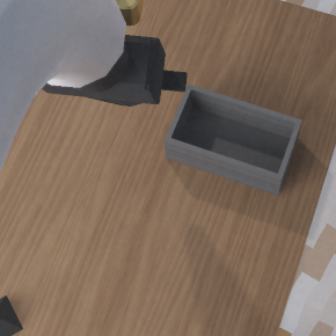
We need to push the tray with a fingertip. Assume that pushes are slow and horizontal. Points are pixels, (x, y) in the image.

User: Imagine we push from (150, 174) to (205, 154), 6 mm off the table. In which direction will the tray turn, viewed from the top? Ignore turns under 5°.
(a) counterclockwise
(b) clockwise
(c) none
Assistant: b
